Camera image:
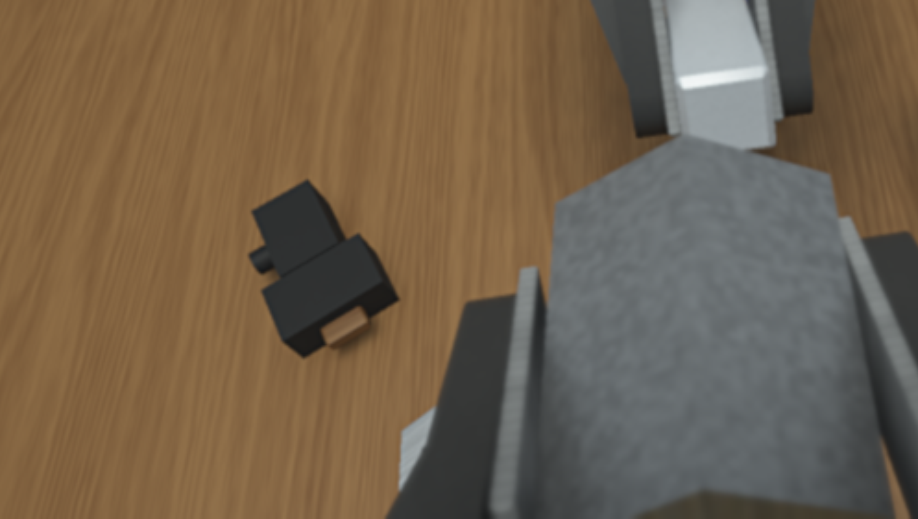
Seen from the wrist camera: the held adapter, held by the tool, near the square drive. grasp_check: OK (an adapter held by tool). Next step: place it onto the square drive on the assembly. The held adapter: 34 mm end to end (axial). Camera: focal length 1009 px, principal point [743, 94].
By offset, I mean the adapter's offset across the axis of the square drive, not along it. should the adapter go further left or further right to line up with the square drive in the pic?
further right
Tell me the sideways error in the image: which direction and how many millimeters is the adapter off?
Left, 5.6 mm
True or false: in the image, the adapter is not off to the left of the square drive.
False
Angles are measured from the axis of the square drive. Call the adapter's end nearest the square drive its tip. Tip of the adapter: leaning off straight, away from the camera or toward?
Toward
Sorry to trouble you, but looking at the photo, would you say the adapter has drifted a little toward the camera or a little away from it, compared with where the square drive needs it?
toward
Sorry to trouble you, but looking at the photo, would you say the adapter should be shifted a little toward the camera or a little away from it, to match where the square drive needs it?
away
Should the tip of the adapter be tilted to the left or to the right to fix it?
The tip should be tilted to the left.
